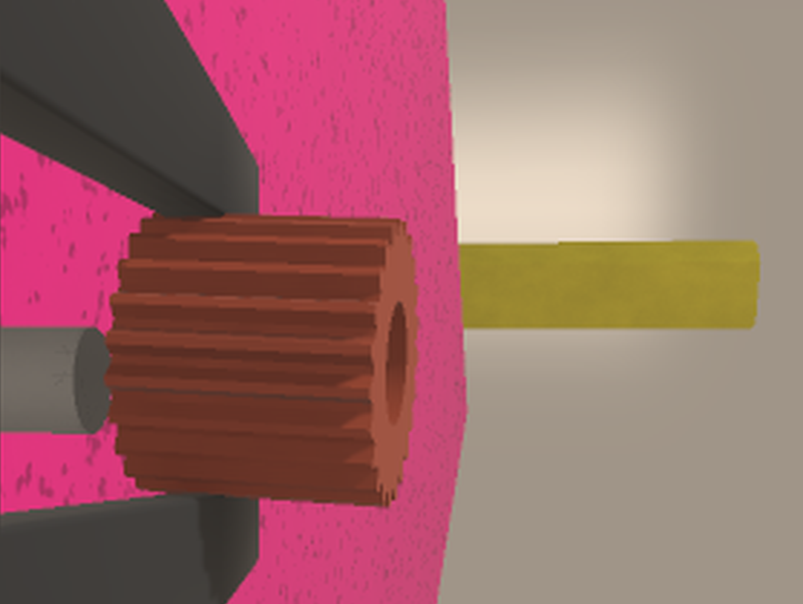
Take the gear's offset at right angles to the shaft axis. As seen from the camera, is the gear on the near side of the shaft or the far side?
near
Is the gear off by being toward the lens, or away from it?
Toward the lens, 1.5 mm.
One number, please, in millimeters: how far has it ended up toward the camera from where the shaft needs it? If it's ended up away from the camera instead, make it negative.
+1.5 mm
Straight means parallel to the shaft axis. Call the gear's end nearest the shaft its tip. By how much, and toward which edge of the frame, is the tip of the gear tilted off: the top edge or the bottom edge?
2° toward the top edge
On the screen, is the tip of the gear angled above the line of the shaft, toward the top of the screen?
Yes
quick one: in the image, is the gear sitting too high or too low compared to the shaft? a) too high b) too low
a
